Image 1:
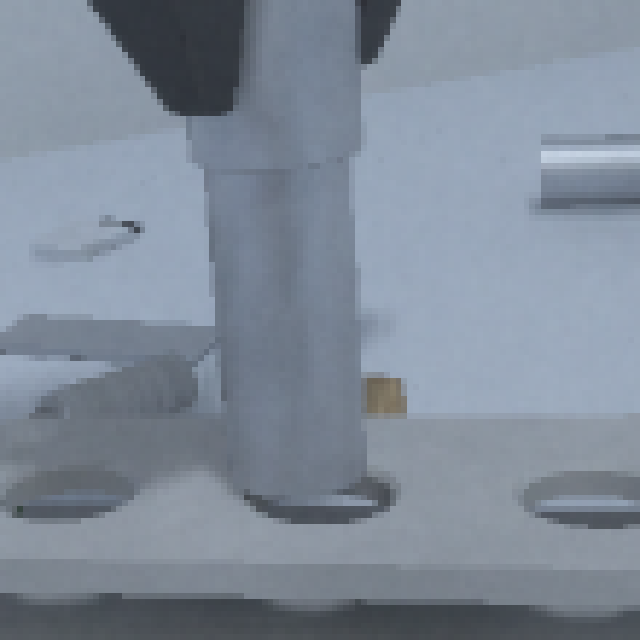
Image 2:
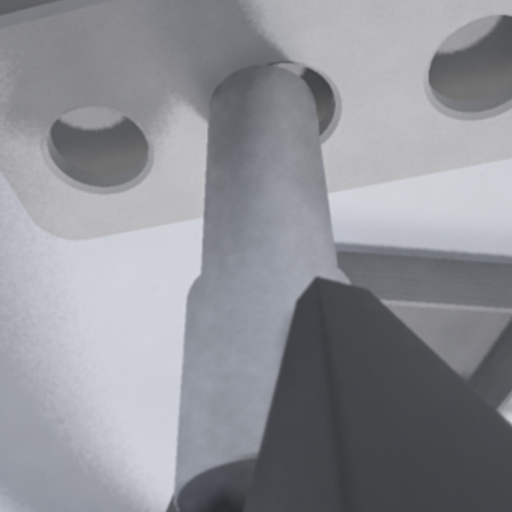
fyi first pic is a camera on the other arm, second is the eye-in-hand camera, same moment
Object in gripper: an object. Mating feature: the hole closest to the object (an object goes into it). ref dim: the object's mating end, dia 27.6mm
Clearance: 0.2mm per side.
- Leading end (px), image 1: (297, 470)
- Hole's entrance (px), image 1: (322, 490)
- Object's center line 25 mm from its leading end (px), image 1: (289, 352)
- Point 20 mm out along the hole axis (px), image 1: (318, 396)
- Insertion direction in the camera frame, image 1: [0.08, 0.94, 0.32]
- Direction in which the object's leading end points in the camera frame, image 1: [0.10, 0.95, 0.30]
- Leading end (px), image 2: (262, 112)
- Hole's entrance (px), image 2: (282, 113)
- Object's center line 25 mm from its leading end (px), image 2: (264, 174)
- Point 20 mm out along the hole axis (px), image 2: (288, 161)
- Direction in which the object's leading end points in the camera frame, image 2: [0.01, -0.73, 0.69]
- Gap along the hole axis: 2.7 mm
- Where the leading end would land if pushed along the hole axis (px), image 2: (261, 106)
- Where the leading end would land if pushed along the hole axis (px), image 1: (298, 483)

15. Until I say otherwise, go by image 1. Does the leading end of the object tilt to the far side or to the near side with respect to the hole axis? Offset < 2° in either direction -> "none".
none

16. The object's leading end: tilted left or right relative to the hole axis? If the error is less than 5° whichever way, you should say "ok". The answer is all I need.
ok

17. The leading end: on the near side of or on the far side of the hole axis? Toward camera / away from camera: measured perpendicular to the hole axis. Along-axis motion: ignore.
Far side

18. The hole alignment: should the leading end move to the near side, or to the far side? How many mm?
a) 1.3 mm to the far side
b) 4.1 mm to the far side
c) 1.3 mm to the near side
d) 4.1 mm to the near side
d

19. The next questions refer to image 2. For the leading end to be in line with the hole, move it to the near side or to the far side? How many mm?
3.1 mm to the far side

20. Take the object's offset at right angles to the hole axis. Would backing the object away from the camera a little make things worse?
No
